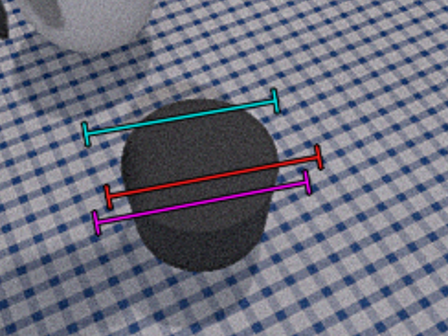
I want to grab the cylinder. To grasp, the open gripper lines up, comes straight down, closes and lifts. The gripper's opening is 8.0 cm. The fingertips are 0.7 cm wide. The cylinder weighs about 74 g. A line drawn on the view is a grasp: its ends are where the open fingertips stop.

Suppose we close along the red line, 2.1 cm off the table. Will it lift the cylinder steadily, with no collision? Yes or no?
Yes
